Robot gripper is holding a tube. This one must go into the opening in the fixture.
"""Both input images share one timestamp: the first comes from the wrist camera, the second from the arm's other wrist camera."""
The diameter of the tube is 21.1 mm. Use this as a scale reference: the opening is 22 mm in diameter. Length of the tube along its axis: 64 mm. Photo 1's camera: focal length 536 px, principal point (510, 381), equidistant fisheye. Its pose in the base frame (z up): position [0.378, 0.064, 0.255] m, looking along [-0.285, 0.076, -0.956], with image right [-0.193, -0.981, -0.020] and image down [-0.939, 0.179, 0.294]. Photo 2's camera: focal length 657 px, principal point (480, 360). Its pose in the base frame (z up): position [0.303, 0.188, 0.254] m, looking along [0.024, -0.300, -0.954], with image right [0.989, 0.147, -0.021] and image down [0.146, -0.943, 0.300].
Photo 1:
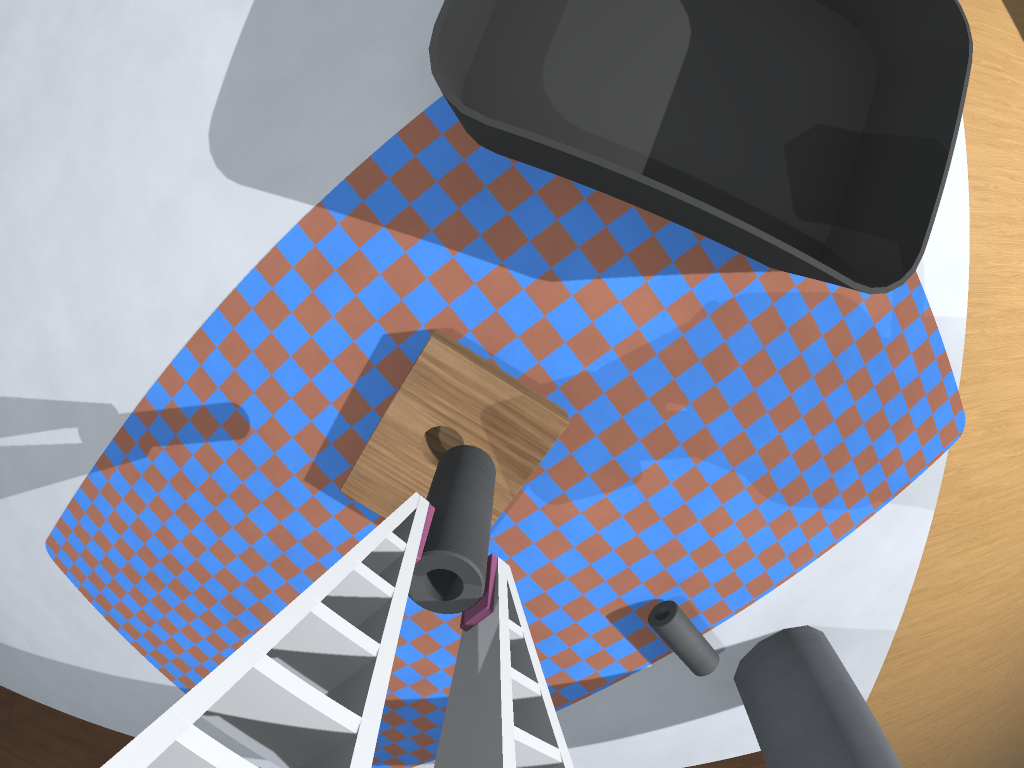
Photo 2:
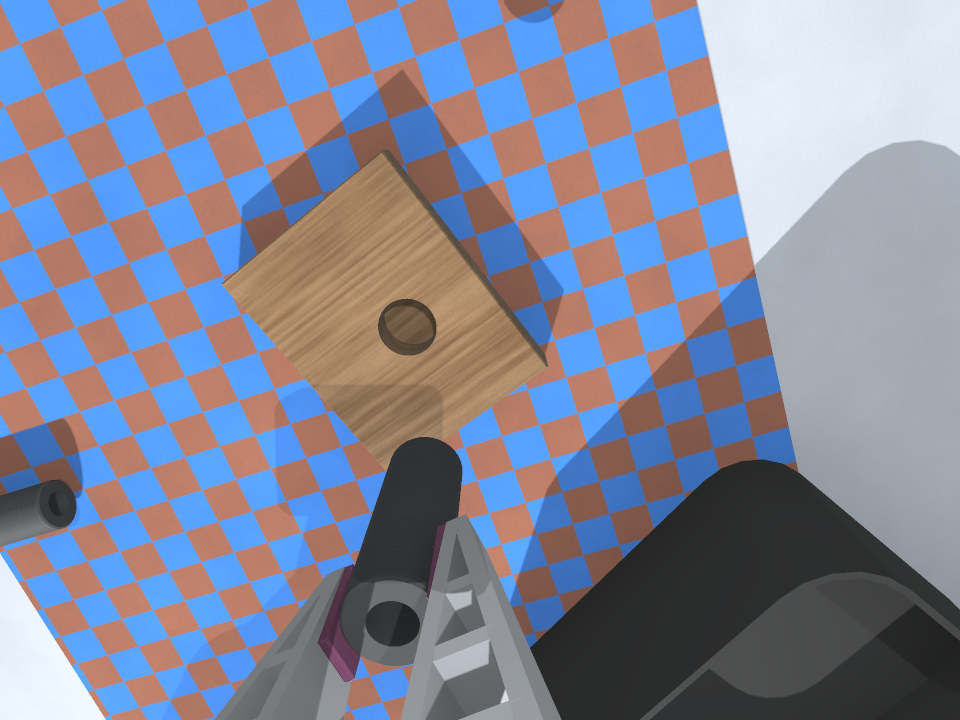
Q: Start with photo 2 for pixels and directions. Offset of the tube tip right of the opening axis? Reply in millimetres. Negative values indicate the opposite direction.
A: 20.3
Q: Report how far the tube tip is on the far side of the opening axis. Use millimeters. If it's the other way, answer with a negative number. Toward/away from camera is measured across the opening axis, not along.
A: 19.0
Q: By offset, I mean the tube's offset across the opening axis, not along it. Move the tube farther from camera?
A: No
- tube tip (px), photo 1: (466, 471)
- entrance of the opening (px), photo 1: (442, 446)
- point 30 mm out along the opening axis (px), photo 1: (433, 474)
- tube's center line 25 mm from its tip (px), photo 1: (458, 507)
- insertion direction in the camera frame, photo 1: [0.02, -0.29, 0.96]
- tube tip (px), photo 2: (425, 470)
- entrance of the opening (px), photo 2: (407, 327)
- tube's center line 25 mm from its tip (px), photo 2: (415, 516)
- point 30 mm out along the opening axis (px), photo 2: (395, 350)
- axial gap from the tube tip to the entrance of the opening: 67.2 mm
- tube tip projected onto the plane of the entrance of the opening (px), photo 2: (443, 389)
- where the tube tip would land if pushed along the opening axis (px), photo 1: (480, 407)
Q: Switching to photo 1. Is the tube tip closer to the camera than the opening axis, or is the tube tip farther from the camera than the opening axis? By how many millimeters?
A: 25.0 mm closer
